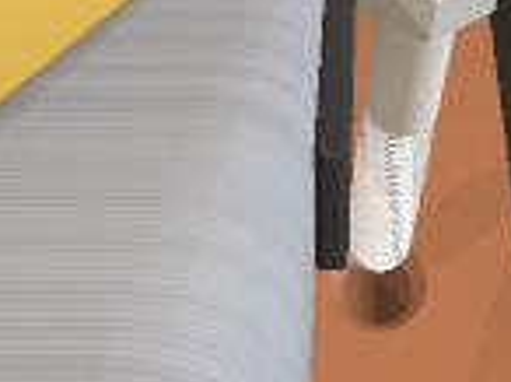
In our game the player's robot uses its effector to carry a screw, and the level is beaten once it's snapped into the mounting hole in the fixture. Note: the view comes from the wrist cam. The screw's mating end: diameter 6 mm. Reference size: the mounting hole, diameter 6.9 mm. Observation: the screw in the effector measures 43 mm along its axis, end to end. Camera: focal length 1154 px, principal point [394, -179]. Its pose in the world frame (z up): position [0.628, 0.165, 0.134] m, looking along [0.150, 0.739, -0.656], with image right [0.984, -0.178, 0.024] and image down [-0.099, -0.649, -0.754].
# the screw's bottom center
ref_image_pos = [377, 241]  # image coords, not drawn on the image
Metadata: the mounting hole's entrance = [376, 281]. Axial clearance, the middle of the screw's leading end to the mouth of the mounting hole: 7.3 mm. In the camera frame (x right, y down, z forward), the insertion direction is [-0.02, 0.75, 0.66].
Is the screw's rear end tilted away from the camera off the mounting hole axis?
no
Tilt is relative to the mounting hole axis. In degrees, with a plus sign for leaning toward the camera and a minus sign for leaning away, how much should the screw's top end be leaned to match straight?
-2.5°
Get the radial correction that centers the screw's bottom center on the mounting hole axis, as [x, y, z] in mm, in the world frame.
[0.0, -0.1, 0.0]
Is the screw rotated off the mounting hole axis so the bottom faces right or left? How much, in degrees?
left, 3.8°
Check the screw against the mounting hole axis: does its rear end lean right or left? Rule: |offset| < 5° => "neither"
neither
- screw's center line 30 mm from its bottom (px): [410, 49]
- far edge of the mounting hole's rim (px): [377, 248]
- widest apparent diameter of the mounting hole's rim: 72 px
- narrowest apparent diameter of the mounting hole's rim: 68 px
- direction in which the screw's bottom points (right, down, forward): [-0.09, 0.72, 0.69]
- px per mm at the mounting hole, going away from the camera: 10.0
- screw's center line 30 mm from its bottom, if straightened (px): [383, 34]
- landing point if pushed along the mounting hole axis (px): [376, 280]
